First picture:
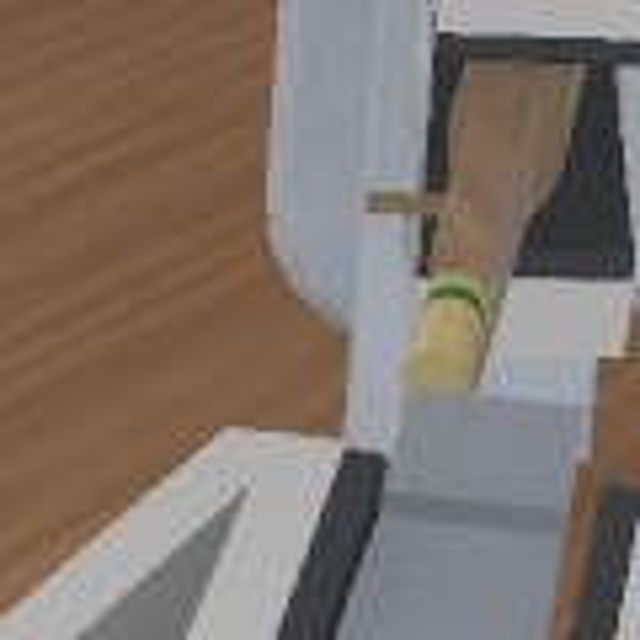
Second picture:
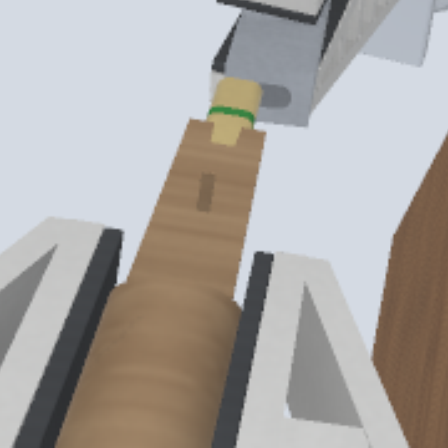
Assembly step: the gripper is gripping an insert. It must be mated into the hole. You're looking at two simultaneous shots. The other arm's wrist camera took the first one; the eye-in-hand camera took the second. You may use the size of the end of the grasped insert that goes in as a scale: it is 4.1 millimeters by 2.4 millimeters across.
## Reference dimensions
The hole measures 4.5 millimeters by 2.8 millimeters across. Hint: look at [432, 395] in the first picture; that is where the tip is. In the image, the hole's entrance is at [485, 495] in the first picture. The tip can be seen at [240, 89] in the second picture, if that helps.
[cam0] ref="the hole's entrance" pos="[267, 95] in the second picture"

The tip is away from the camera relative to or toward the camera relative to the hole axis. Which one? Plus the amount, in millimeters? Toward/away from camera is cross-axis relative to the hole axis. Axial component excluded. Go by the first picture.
toward, 2.0 mm

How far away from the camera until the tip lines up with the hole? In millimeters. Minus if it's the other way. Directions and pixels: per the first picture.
2.0

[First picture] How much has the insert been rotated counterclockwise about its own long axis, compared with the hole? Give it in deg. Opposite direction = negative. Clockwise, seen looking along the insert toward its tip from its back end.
-3.3

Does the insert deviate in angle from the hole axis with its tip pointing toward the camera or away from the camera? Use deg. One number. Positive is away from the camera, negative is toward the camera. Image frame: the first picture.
0.7

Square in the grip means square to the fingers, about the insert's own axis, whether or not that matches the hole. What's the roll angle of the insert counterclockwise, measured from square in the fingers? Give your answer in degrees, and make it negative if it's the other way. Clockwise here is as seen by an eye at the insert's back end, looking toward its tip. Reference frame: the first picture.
0.0
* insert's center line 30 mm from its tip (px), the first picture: [520, 91]
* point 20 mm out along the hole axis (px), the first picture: [540, 260]
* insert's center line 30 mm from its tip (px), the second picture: [158, 369]
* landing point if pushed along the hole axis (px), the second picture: [245, 69]
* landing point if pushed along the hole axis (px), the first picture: [421, 432]
